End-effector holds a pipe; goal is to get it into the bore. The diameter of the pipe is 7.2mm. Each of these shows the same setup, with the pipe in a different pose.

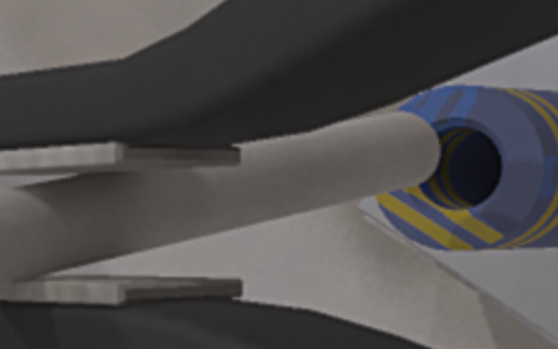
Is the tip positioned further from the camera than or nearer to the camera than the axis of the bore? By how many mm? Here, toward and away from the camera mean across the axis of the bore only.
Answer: 0.1 mm further
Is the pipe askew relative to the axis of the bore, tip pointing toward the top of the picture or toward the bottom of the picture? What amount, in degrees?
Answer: 8° up
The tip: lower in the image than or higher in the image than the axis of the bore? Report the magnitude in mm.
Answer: 1.7 mm higher
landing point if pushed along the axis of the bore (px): (452,151)

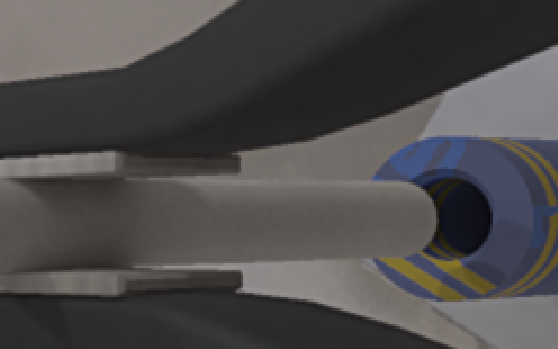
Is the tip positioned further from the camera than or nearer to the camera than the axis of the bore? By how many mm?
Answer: 0.0 mm
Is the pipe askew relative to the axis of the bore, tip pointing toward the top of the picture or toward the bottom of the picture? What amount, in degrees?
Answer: 0°
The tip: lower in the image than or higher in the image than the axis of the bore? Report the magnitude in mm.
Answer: 0.0 mm
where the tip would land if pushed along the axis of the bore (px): (443,218)

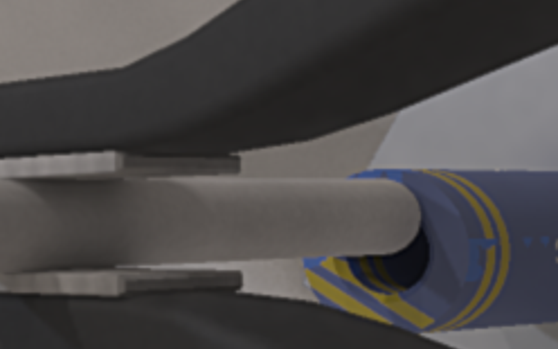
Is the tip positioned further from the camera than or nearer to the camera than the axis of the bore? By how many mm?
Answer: 0.6 mm nearer
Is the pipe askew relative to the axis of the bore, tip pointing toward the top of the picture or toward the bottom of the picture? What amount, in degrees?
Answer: 0°
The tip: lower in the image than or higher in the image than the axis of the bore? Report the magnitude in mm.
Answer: 3.5 mm higher
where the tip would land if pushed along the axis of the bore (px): (386,216)

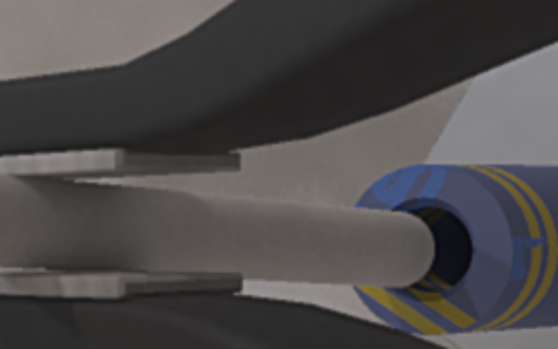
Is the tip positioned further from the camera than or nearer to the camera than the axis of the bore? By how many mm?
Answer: 1.6 mm further
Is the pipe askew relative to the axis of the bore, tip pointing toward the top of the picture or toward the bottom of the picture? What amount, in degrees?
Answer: 3° down
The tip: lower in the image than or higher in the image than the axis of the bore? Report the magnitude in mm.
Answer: 0.1 mm higher
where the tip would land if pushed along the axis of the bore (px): (406,249)
